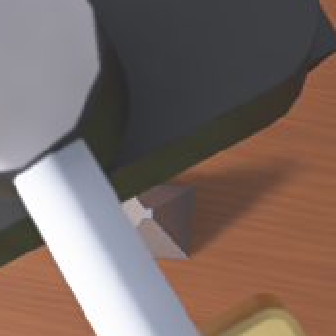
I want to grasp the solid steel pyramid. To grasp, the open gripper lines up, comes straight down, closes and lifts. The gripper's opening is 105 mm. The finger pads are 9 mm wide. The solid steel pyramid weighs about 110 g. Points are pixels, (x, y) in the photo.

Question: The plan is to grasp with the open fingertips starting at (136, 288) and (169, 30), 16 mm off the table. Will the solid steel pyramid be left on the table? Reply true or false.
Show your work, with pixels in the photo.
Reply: Way in: clear.
The fingers overlap it by 26 mm from their tips.
Width at the pads: 19 mm
Once gripped, the pads press on it about 20° from head-on.
Weight: about 110 g
Center of mass: (154, 218), 3 mm horizontally from the middle of where it's gripped
The pads can hold that.
Answer: false
